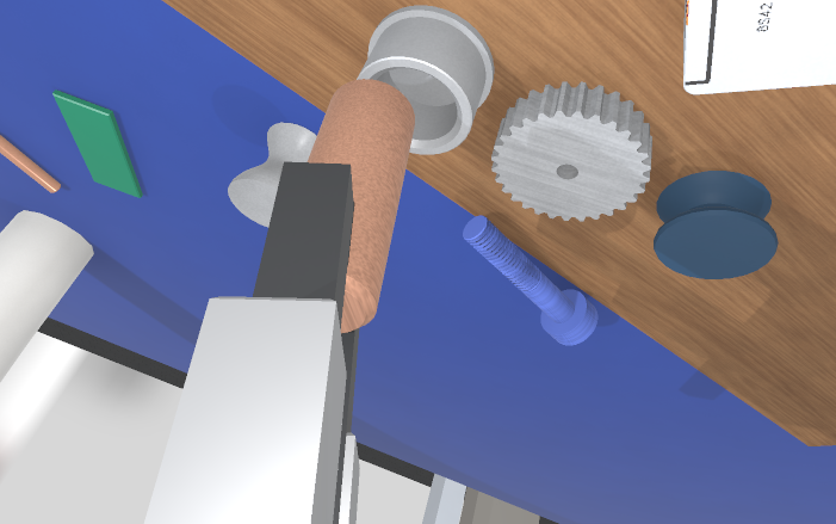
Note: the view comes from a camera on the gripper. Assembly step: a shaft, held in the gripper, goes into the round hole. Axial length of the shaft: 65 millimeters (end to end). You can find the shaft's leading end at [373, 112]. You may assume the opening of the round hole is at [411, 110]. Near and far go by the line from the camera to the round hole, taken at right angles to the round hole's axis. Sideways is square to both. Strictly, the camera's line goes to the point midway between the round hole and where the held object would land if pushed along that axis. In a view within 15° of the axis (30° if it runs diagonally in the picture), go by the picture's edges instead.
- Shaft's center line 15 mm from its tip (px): [363, 147]
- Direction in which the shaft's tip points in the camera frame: [0.11, -0.76, 0.64]
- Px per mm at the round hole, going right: 3.6
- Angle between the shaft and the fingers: 7°
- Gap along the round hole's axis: 0.39 cm
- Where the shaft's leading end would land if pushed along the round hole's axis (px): [378, 103]
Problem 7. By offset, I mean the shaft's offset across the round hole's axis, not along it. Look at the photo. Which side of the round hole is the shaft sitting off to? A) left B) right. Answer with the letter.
A
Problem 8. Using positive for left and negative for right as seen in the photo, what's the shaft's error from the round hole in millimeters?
+9.5 mm
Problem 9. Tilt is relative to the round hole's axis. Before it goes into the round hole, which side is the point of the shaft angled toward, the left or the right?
It's angled toward the left.
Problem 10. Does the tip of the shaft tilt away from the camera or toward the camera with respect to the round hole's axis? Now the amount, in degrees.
8° away
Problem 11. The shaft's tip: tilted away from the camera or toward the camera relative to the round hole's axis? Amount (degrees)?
8° away
